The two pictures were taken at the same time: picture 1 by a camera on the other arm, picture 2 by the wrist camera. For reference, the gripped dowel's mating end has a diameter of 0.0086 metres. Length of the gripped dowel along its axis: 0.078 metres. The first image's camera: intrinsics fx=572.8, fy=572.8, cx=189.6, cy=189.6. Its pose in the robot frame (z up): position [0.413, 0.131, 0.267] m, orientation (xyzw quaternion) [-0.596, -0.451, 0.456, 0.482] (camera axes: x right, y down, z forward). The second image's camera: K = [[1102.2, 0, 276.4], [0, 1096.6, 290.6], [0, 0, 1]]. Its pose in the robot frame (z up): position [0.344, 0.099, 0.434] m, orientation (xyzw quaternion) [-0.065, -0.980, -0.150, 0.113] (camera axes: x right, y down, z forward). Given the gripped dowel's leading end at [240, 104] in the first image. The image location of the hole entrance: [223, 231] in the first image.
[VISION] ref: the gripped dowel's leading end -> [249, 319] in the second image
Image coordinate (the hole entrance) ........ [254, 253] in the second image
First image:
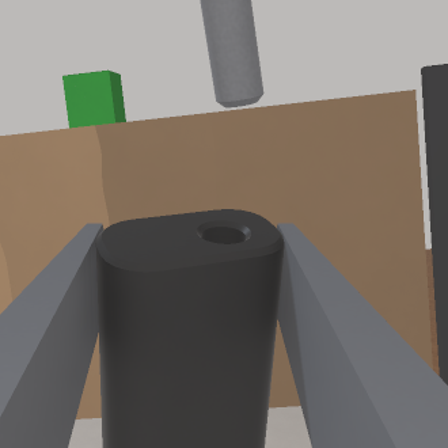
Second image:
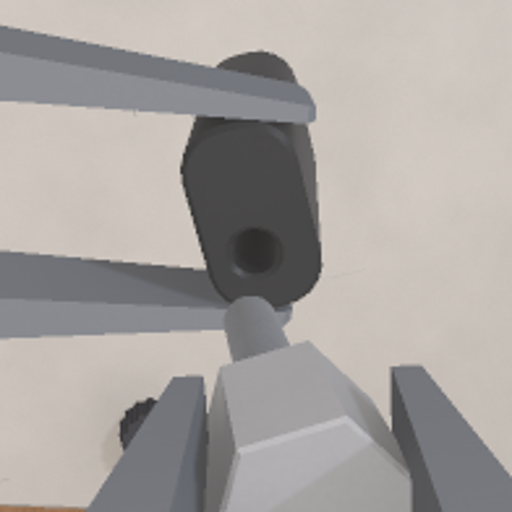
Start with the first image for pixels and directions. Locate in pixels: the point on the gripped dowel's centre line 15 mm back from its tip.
[228, 17]
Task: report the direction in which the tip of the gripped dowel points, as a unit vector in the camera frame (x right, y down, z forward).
[0.17, 0.95, 0.26]
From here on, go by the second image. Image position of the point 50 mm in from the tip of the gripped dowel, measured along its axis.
[284, 422]
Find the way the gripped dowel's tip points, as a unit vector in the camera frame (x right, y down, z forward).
[-0.11, -0.22, 0.97]
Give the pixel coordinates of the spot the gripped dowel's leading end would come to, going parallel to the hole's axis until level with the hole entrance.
[254, 262]
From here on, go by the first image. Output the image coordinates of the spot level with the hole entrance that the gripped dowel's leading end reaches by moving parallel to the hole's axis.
[232, 231]
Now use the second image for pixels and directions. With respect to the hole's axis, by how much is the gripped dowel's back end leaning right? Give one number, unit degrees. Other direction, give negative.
6
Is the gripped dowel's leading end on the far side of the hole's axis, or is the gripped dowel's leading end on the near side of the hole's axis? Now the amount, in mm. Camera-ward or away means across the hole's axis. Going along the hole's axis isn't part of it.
Far side, 1.8 mm
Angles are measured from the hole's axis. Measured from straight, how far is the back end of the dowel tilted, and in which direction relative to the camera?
11°, toward the camera
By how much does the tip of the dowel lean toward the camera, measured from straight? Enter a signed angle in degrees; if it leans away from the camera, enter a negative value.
-11°
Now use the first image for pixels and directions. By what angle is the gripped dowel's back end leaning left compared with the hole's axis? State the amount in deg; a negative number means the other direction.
12
